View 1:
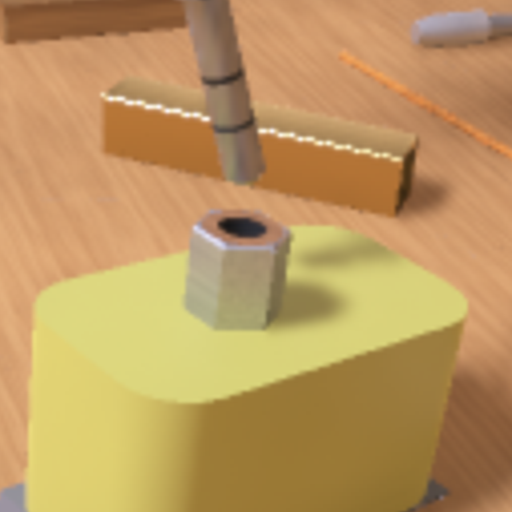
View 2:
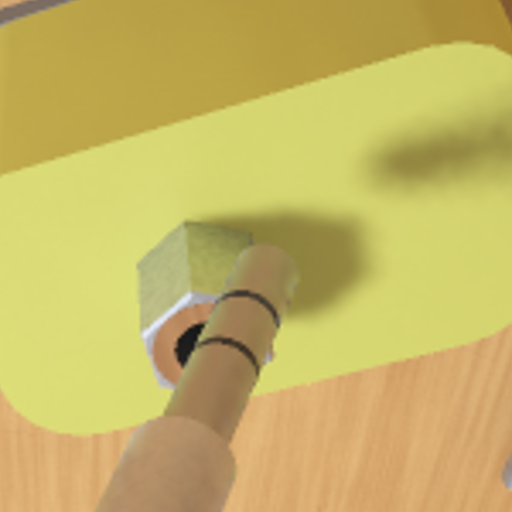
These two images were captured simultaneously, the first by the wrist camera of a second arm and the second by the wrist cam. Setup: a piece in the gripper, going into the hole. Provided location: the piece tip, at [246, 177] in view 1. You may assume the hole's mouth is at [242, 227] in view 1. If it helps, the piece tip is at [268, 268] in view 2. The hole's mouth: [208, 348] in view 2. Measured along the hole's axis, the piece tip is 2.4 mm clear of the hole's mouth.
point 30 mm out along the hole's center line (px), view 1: [270, 18]
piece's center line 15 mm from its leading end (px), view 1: [225, 85]
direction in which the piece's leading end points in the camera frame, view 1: [0.19, 0.76, 0.62]
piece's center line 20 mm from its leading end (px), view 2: [213, 390]
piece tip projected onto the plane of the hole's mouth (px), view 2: [266, 253]
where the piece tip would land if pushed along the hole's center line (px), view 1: [244, 192]

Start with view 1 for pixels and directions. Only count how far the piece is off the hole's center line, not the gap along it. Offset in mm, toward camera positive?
-12.6 mm

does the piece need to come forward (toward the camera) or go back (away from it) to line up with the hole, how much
forward, 12.6 mm

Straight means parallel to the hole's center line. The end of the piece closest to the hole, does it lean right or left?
It leans right.

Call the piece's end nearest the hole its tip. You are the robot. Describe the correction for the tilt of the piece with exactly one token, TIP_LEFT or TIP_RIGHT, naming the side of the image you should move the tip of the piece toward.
TIP_LEFT

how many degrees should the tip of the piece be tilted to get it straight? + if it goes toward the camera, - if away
+7°

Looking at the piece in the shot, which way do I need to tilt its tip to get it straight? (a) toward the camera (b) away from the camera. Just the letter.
a
